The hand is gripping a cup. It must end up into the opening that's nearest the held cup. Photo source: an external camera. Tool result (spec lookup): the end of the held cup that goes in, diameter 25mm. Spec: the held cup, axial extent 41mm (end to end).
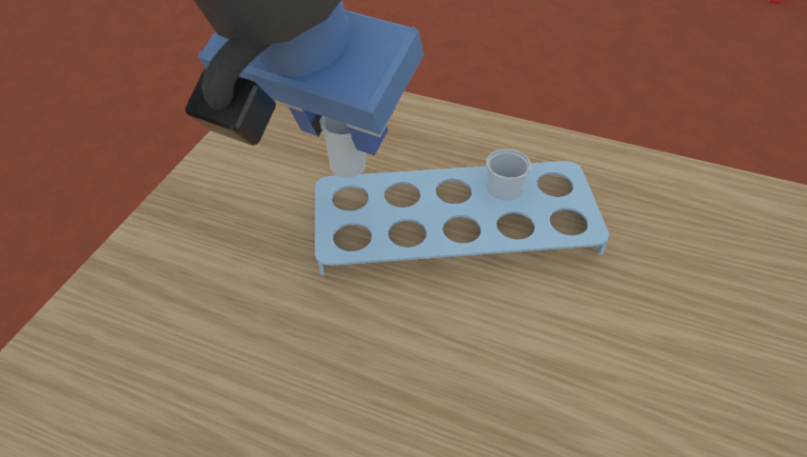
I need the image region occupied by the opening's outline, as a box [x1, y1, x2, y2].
[332, 185, 368, 211]
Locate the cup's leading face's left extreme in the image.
(330, 167)
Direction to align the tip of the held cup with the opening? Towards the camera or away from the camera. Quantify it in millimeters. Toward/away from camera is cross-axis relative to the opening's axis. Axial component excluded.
towards, 2.6 mm
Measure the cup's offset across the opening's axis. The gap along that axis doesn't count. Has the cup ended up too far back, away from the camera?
Yes
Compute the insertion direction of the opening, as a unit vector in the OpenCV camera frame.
[0.00, 0.68, 0.74]
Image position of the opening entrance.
(350, 197)
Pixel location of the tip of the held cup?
(347, 166)
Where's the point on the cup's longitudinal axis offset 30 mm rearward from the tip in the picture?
(345, 132)
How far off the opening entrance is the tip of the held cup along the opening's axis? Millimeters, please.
29.4 mm
